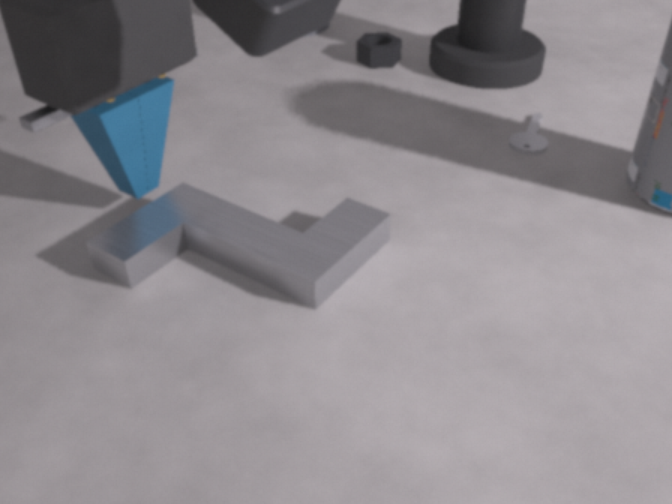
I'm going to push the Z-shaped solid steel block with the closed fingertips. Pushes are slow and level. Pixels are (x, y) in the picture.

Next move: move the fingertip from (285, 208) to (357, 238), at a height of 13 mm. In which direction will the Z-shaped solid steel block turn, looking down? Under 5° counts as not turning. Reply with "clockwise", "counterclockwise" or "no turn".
clockwise
